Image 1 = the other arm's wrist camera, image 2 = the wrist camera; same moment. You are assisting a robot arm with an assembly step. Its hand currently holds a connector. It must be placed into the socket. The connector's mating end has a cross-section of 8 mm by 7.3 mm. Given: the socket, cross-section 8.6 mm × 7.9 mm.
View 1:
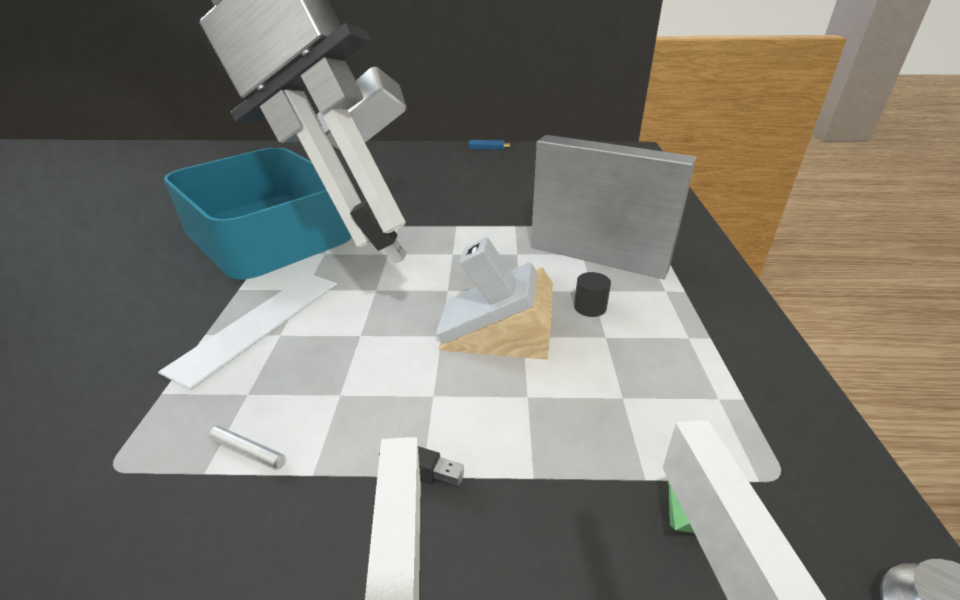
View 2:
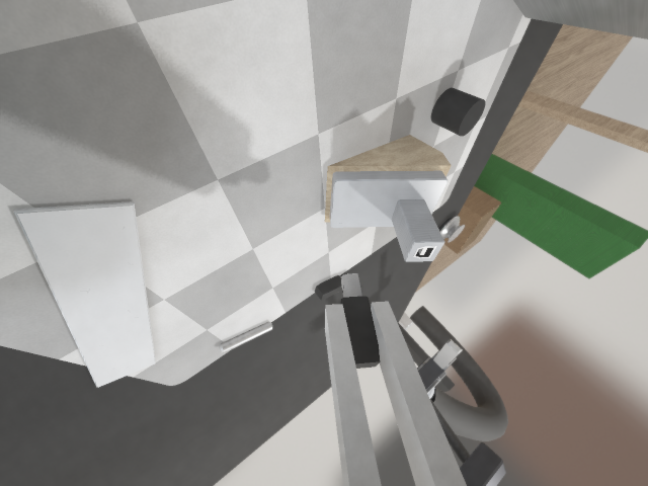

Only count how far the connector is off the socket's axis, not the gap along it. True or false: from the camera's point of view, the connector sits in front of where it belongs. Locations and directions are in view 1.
False

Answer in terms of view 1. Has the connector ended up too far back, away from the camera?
Yes

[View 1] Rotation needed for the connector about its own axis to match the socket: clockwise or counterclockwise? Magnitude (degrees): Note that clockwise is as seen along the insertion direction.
Can't tell exactly from this view: probably between 6 degrees clockwise and 23 degrees counterclockwise. I'd look again from closer, or from another side.

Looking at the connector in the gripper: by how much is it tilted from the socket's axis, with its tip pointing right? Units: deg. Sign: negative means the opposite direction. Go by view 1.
-1
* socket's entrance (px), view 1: (473, 249)
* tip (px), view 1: (400, 258)
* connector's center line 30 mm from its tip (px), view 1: (368, 218)
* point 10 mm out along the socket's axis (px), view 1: (463, 235)
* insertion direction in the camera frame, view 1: [0.54, 0.73, 0.42]
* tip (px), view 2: (349, 277)
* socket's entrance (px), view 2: (424, 252)
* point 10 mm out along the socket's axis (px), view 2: (430, 268)
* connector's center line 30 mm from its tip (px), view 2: (360, 342)
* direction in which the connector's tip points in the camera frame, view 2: [-0.09, -0.79, 0.61]
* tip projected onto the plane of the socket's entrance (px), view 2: (345, 253)
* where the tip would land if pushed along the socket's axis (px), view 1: (415, 277)

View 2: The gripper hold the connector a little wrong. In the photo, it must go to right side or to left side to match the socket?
Right side

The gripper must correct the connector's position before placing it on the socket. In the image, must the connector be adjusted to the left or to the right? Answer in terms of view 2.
To the right
